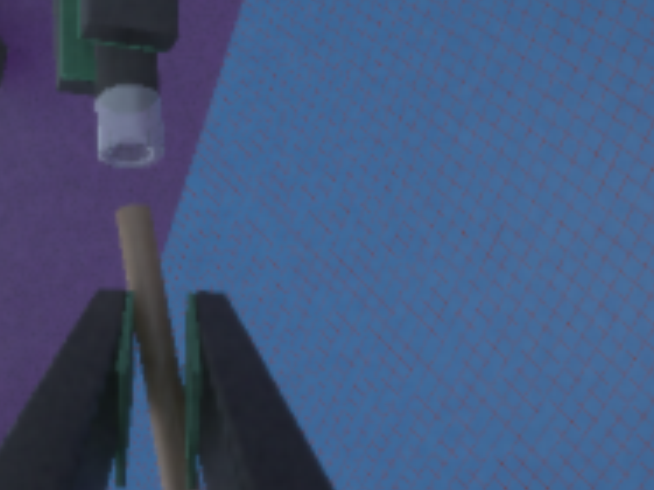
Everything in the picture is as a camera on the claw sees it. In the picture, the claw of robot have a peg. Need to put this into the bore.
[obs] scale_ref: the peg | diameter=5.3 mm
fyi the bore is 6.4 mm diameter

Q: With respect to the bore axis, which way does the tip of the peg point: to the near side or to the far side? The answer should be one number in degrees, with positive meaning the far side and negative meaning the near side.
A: 0
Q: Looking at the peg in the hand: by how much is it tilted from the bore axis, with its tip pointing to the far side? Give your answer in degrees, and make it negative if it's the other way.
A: 0
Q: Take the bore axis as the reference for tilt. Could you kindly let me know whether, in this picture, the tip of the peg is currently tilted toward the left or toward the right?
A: The tip is tilted toward the left.
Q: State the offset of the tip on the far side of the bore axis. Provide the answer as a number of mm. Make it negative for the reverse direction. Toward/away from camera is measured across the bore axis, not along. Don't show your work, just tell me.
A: -4
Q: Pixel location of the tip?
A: [133, 211]
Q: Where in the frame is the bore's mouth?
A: [131, 155]
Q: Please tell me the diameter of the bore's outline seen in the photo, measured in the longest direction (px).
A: 40 px
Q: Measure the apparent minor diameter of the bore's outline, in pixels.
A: 18 px
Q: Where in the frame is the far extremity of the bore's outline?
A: [131, 164]
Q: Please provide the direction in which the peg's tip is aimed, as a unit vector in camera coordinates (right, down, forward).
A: [-0.16, -0.88, 0.45]
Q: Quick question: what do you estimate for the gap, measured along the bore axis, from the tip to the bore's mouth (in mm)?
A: 12 mm
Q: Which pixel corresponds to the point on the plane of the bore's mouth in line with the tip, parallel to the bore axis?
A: [129, 143]
